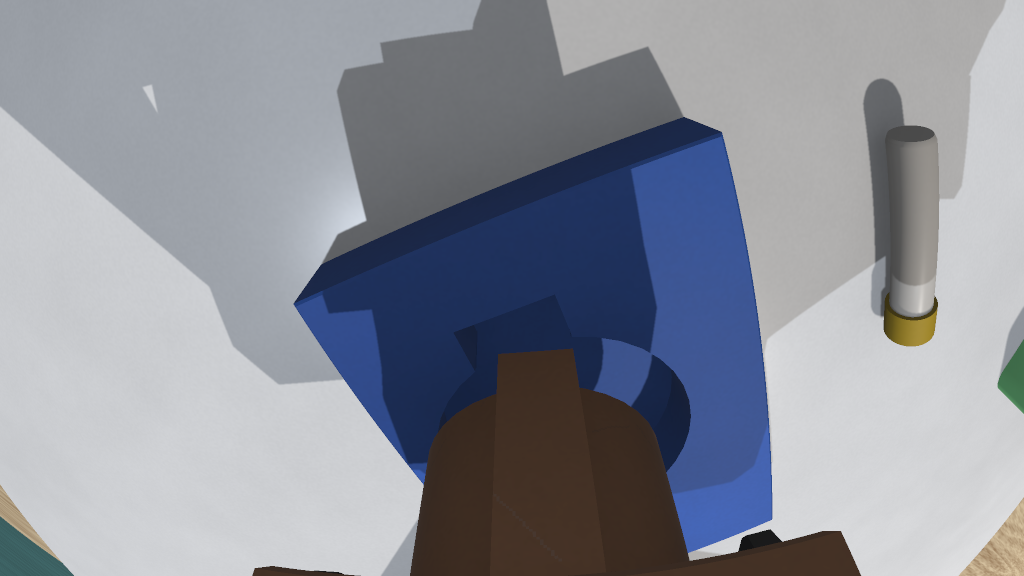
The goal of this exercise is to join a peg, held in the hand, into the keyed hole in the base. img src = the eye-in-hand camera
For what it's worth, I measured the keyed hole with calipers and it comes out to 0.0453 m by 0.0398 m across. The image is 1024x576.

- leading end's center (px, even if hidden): [544, 465]
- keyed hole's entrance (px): [567, 444]
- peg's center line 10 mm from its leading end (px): [547, 519]
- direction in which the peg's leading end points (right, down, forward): [0.00, -0.50, 0.87]
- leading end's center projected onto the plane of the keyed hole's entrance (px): [542, 453]
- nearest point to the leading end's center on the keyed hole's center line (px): [569, 456]
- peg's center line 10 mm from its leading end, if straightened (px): [550, 517]

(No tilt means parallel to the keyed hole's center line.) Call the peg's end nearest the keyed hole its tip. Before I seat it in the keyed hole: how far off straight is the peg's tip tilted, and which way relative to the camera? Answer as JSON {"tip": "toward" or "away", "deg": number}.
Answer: {"tip": "toward", "deg": 3}

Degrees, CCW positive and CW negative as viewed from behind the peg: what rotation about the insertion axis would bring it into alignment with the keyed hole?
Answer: 17°

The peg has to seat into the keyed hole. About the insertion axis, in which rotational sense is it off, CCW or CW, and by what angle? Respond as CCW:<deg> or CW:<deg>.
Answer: CW:17

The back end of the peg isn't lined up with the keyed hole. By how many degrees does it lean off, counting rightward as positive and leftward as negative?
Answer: -3°

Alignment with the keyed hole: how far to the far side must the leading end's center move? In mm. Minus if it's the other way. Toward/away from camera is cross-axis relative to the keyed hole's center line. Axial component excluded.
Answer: -1.2

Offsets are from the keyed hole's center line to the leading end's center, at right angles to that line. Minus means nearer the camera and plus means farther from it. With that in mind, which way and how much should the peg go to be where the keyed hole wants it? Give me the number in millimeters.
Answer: -1.2 mm

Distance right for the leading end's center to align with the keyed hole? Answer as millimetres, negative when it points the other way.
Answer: 4.0

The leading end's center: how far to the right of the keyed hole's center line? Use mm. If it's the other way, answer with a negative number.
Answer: -4.0
